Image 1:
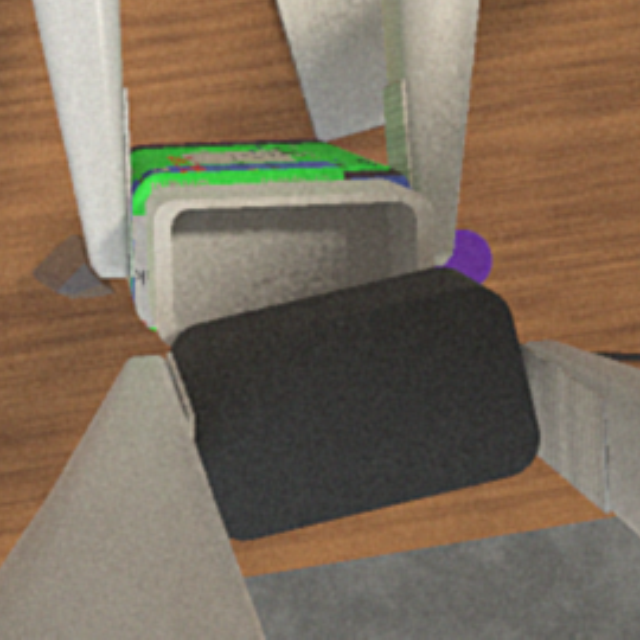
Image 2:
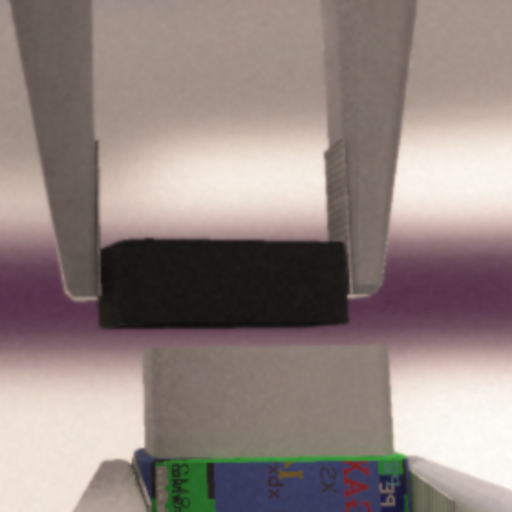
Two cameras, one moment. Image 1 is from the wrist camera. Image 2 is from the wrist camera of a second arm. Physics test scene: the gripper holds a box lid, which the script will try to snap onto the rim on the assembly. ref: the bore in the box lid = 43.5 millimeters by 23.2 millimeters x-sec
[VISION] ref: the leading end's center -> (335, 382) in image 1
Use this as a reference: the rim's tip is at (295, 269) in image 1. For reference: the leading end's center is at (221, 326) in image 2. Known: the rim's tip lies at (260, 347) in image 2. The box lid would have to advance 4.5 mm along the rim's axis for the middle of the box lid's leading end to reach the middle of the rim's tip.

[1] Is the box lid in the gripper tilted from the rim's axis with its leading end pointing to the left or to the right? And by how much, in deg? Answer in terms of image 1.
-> 0°
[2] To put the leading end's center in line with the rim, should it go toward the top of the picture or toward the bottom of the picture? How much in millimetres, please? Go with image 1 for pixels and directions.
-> Up, 15.8 mm
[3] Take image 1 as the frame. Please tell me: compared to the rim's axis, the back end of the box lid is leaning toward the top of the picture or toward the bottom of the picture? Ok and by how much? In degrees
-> 0°
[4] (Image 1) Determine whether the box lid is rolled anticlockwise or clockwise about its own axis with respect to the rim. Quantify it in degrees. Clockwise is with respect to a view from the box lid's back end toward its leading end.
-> Anticlockwise, 11°
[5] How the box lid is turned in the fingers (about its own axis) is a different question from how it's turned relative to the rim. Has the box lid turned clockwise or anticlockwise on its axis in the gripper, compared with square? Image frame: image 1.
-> Anticlockwise
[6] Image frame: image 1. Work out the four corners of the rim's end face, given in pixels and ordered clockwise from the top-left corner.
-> (153, 201), (432, 191), (438, 337), (157, 348)
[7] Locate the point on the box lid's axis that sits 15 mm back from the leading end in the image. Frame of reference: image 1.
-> (358, 411)
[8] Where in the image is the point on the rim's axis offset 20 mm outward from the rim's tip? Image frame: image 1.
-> (322, 294)
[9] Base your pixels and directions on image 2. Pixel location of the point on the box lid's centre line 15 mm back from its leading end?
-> (218, 252)
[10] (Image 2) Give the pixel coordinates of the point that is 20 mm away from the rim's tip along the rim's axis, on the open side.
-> (256, 239)
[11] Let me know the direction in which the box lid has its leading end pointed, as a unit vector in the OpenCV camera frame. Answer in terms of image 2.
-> [0.01, 0.99, -0.16]
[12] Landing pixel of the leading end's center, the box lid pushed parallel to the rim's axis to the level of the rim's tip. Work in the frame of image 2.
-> (222, 348)
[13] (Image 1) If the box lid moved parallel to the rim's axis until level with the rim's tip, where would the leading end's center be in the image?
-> (329, 374)
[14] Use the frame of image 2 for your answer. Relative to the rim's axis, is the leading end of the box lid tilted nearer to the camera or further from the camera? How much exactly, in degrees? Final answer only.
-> 0°
